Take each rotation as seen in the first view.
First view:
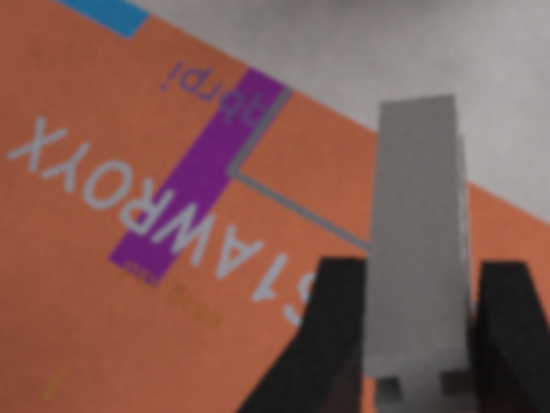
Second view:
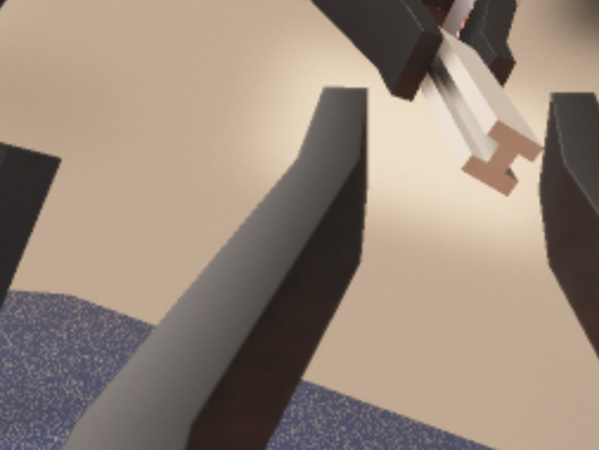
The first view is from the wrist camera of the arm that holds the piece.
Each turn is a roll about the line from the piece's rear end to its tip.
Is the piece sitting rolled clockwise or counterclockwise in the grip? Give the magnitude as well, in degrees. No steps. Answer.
counterclockwise, 12°
